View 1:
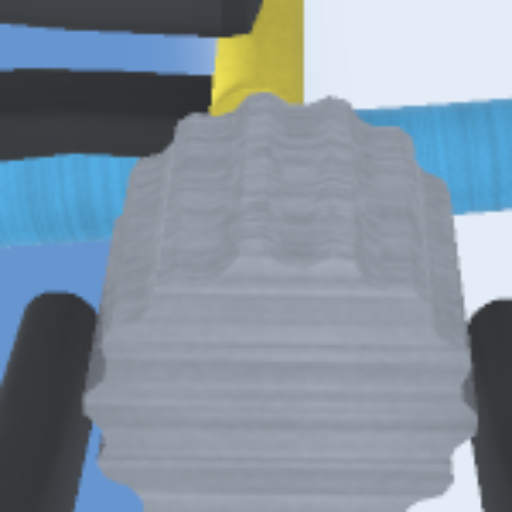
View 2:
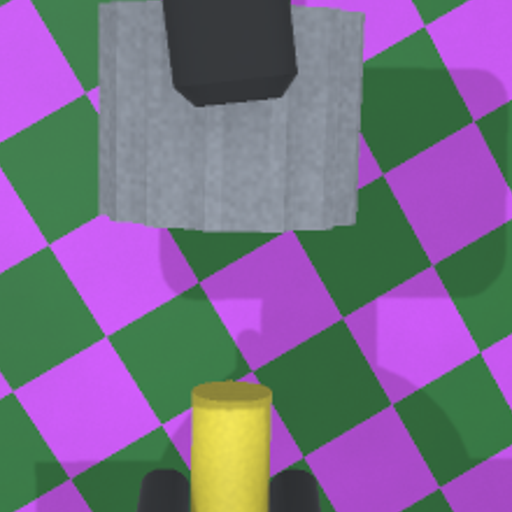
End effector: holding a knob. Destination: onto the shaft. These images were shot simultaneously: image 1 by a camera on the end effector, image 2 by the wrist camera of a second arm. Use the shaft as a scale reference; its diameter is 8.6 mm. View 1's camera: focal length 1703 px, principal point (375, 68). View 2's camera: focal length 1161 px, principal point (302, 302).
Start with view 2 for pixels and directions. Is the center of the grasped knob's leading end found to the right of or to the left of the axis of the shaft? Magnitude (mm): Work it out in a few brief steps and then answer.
Leading end at (229, 215), shaft at (232, 391)
Gap along the axis ≈ 18.7 mm
Pushed straight on, it lands at (225, 383)
Its miss has a component of 6.8 px to the left
Scale that way ≈ 9.13 px/mm
Offset = 6.8 / 9.13 = 0.7 mm
Answer: 0.7 mm left
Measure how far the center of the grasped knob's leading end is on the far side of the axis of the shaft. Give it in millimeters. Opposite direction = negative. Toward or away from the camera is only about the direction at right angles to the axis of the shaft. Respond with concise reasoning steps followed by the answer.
View 2: leading end at (229, 215), shaft at (232, 391)
View 1: leading end at (286, 239), shaft at (256, 128)
Let g be the gap along the axis, d the offset away from view 2's camera, and s the offset to the right in view 2
s ≈ -0.8 mm
In view 2 it looks 18.9 mm out along the axis: 0.97 g + 0.26 d = 18.9
In view 1 it looks 2.9 mm across the axis (right is positive): 1.0 d + 0.09 s = 2.9
Solving: g = 18.7 mm, d = 3.0 mm
Answer: 3.0
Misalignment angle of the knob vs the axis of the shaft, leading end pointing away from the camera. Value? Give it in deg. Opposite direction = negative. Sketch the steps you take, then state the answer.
If it were straight, the knob would be seen about 83° from end-on
It's seen about 83° from end-on
Its rear end leans 83 - 83 = 0°
Answer: 0
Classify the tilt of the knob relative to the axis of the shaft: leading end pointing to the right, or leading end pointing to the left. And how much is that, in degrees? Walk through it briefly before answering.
Leading end at (229, 215)
10 mm back along its center line: (231, 122)
If it were straight, that would be at (231, 122)
The difference has a component of 0.0 px to the right
At about 9.42 px/mm, that's 0.0 / 9.42 = 0.0 mm
Its rear end leans asin(0.0 / 10) = 0° that way
Answer: 0 deg
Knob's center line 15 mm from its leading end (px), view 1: (283, 355)
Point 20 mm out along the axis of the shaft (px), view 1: (249, 256)
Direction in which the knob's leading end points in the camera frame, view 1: [-0.03, -0.49, 0.87]
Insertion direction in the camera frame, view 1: [-0.03, -0.49, 0.87]
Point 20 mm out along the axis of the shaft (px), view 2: (236, 207)
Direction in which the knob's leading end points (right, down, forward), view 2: [-0.03, 0.98, 0.19]
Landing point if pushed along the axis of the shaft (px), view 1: (288, 121)
